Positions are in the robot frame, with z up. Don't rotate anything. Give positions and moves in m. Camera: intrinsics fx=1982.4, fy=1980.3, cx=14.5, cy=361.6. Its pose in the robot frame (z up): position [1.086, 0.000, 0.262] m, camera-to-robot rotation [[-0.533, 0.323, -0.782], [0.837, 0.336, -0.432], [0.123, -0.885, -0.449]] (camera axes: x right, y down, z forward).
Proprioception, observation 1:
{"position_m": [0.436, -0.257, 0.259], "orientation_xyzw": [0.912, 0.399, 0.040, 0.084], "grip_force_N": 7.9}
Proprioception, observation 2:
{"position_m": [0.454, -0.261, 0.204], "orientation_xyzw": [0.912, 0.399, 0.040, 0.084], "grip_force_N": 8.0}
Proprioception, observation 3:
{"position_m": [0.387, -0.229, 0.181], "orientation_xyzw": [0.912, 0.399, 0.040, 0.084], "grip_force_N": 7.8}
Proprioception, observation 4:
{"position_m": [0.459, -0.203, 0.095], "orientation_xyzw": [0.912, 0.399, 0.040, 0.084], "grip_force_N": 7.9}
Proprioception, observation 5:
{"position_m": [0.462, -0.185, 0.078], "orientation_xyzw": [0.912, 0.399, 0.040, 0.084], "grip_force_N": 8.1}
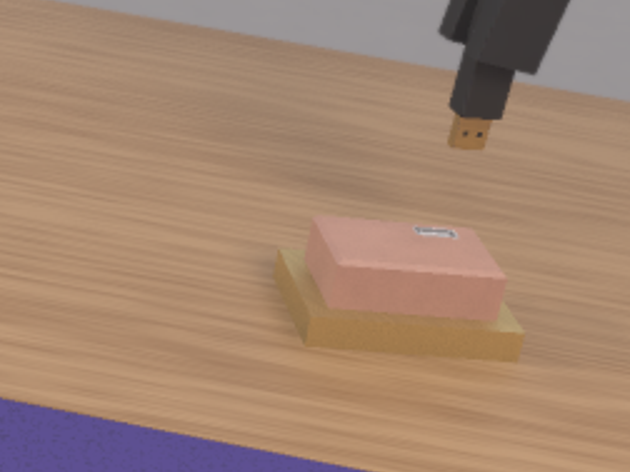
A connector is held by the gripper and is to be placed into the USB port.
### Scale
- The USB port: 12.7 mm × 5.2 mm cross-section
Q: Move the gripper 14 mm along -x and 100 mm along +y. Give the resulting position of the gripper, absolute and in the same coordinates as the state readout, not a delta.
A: [0.448, -0.085, 0.078]

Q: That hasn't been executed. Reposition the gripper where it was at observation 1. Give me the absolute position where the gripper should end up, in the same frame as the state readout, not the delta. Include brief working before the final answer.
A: Now at [0.462, -0.185, 0.078]
Move by [-0.026, -0.072, 0.181]
x: 0.462 - 0.026 = 0.436
y: -0.185 - 0.072 = -0.257
z: 0.078 + 0.181 = 0.259
Final answer: [0.436, -0.257, 0.259]
